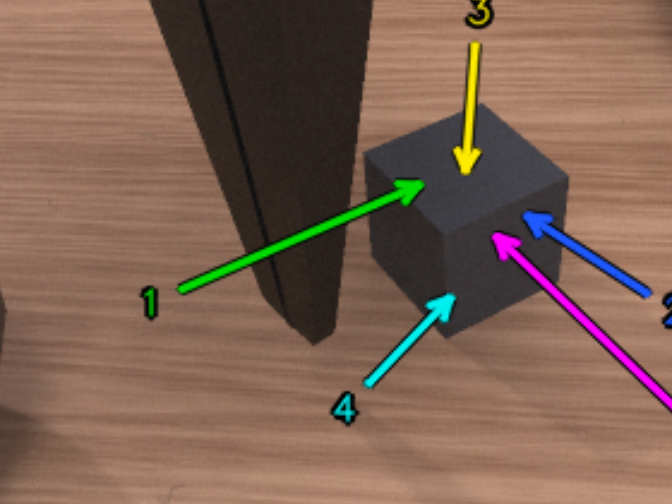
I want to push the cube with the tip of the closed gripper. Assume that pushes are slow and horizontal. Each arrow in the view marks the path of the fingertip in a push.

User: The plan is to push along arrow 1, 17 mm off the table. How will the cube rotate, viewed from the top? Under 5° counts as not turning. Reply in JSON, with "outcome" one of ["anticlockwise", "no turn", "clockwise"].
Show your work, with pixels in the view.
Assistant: The push goes from (181, 289) to (419, 185).
In the view, it goes mostly right.
The center of mass is at (464, 219). Projected to the push's height, it's at (464, 205).
The push's line passes above the center of mass.
Pushing right, above the center of mass, turns it clockwise.
Answer: {"outcome": "clockwise"}
